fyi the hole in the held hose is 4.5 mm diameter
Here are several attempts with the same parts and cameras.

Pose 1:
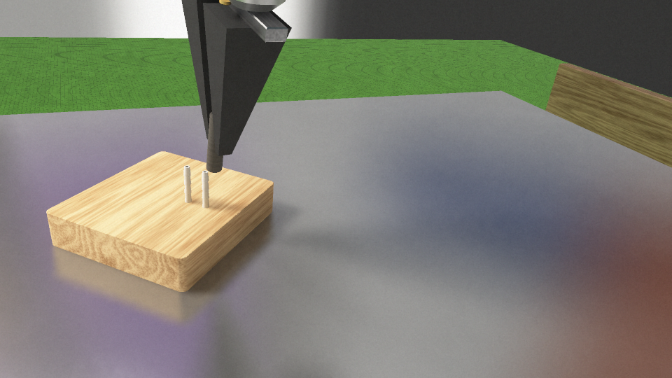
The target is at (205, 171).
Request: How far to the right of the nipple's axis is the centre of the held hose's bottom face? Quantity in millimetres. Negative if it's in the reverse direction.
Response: +5.0

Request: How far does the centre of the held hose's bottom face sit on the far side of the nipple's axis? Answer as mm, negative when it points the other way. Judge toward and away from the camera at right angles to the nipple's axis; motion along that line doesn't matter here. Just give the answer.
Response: -1.3

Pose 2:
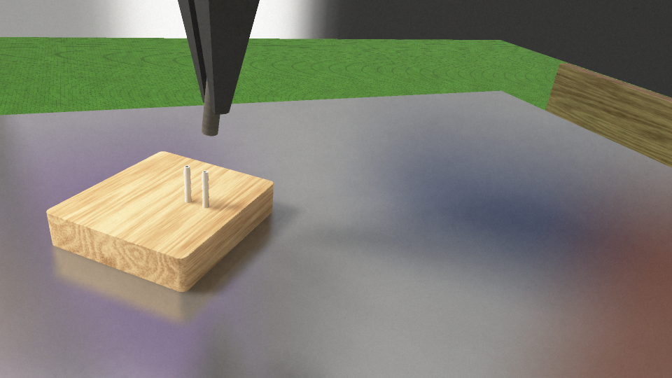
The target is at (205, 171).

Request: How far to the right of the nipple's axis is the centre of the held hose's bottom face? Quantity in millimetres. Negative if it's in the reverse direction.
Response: +2.9

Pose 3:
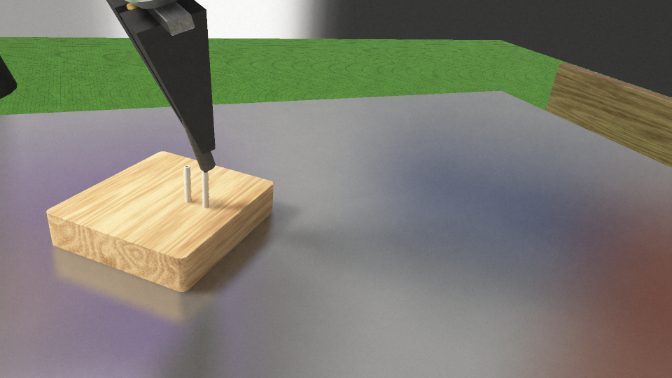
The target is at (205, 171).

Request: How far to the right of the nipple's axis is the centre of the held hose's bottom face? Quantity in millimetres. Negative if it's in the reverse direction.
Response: +1.6

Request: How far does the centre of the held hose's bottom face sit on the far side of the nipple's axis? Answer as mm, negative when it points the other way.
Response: +0.7
